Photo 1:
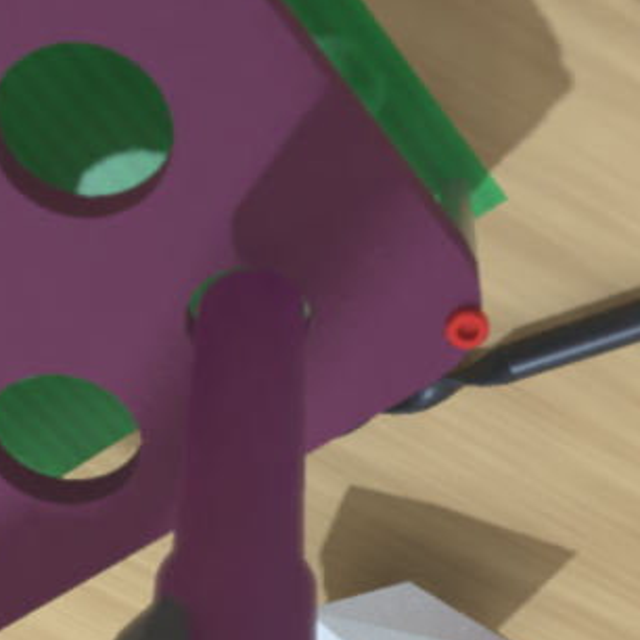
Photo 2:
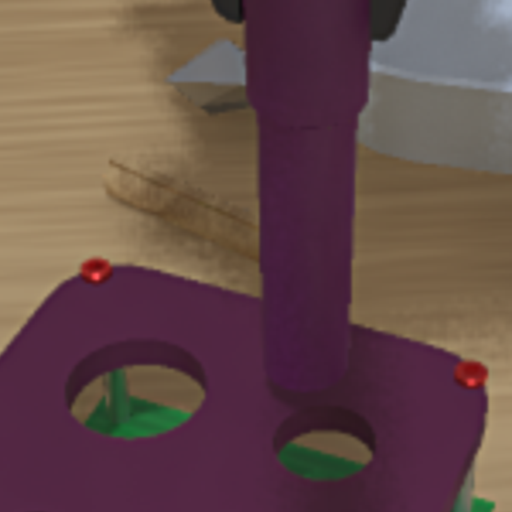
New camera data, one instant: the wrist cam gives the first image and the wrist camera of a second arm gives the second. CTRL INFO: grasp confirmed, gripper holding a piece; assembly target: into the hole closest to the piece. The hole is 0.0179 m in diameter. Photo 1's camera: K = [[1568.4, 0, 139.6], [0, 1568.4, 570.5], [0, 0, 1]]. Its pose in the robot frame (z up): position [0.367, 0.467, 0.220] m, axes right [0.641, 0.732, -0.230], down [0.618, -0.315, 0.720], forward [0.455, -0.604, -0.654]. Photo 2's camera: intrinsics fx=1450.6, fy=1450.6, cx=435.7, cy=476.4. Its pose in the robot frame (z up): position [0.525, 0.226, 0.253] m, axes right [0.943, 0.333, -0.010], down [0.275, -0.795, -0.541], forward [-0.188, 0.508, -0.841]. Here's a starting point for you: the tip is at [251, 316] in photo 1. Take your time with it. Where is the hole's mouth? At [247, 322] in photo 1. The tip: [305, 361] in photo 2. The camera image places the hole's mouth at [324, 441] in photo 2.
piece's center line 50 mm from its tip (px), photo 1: [236, 566]
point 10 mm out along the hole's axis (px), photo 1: [243, 361]
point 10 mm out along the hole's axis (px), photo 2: [324, 401]
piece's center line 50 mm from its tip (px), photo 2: [307, 114]
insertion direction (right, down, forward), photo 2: [-0.05, 0.66, 0.75]
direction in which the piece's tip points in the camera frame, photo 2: [-0.07, 0.66, 0.75]
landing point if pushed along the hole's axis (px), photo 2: [306, 409]
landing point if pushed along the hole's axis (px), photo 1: [256, 270]

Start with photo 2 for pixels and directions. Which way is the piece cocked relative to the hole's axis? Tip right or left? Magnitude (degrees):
left, 2 deg

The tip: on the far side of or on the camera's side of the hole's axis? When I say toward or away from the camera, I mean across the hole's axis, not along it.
far side
